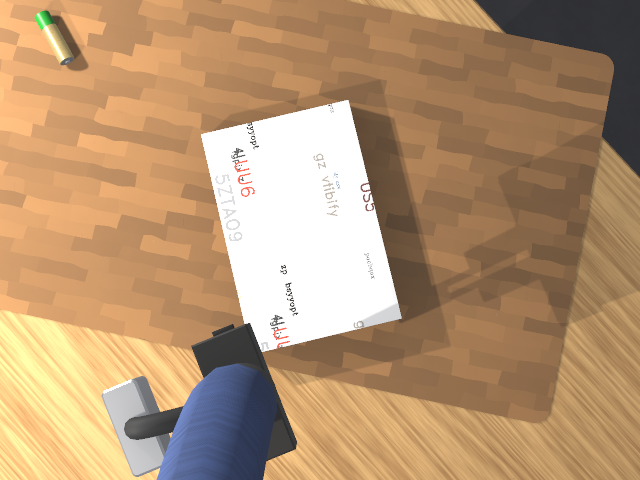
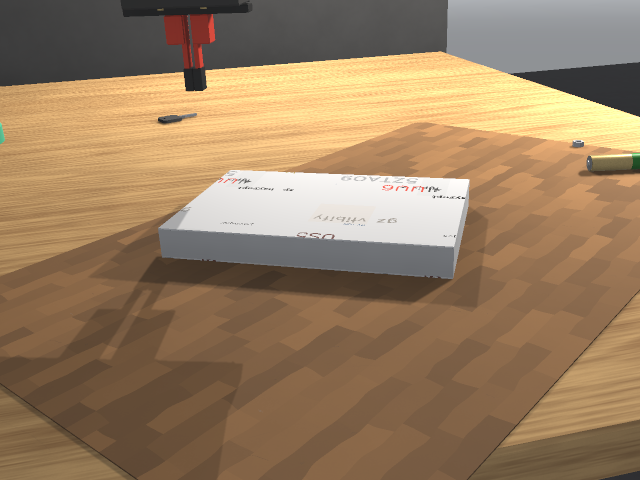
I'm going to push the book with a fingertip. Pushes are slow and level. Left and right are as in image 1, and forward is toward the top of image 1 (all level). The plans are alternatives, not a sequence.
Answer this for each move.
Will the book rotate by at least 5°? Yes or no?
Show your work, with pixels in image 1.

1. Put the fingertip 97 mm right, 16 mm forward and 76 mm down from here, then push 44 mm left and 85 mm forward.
Center of mass: [300, 226]
Path: [370, 361] to [321, 264]
Looking along the push, its line passes 1 mm right of the center of mass.
That leaves almost no lever to turn it.
Answer: No

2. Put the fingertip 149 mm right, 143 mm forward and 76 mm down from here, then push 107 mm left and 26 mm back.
Center of mass: [300, 226]
Path: [428, 217] to [308, 245]
Looking along the push, its line passes 18 mm left of the center of mass.
Pushing on the left turns it clockwise.
Answer: Yes

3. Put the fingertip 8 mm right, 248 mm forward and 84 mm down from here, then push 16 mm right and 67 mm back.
Center of mass: [300, 226]
Path: [271, 103] to [288, 176]
The line of the push goes through the center of mass.
That leaves almost no lever to turn it.
Answer: No

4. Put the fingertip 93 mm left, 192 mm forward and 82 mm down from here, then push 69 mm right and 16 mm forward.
Center of mass: [300, 226]
Path: [158, 163] to [235, 145]
Looking along the push, its line passes 86 mm left of the center of mass.
Pushing on the left turns it clockwise.
Answer: Yes

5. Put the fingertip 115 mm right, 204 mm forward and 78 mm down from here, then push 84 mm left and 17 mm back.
Center of mass: [300, 226]
Path: [389, 149] to [296, 168]
Looking along the push, its line passes 52 mm right of the center of mass.
Pushing on the right turns it counterclockwise.
Answer: Yes

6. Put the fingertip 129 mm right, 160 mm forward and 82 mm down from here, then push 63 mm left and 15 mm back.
Center of mass: [300, 226]
Path: [404, 198] to [335, 215]
Looking along the push, its line passes 3 mm right of the center of mass.
That leaves almost no lever to turn it.
Answer: No
